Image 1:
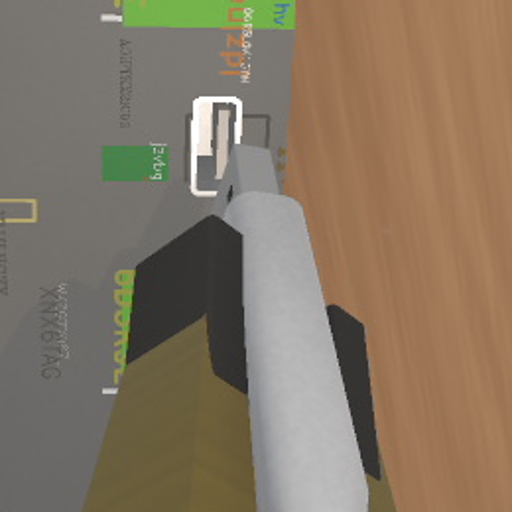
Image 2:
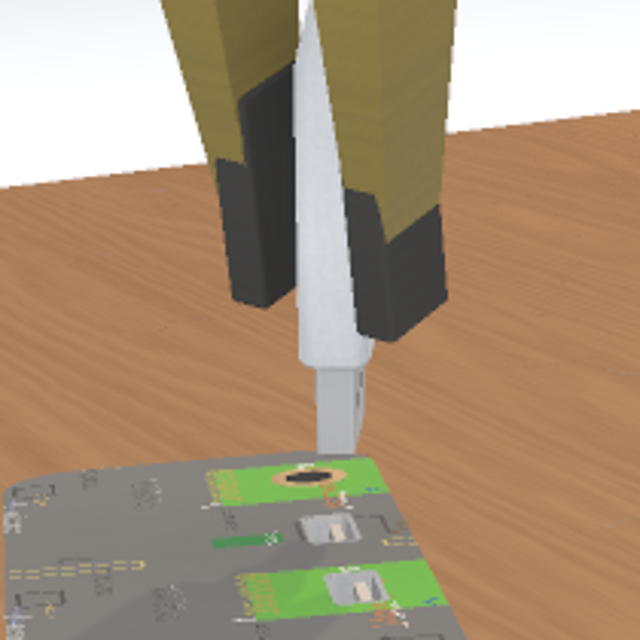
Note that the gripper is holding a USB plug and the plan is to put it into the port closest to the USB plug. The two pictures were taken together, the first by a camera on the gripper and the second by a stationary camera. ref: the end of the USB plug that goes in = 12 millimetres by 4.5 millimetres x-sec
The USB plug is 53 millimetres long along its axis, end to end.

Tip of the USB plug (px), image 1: (238, 185)
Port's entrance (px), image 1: (215, 147)
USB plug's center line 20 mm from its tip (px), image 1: (256, 303)
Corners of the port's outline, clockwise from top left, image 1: (198, 102), (236, 102), (232, 191), (195, 190)
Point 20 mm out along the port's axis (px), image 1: (227, 216)
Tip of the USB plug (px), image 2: (340, 434)
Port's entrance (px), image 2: (330, 528)
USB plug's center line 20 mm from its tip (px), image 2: (338, 278)
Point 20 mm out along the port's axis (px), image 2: (320, 365)
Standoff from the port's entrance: 1.1 cm
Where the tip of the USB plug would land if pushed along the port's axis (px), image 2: (346, 527)
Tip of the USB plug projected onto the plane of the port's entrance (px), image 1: (230, 148)
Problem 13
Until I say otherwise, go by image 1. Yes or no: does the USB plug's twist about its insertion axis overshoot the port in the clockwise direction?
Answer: Yes
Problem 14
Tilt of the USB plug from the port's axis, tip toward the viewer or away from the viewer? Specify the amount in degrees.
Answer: 13° toward
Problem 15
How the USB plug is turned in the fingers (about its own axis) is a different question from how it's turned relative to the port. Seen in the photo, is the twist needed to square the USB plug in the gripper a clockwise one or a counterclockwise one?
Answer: It's a clockwise twist.
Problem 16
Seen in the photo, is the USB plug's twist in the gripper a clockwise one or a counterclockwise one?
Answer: It's a counterclockwise twist.
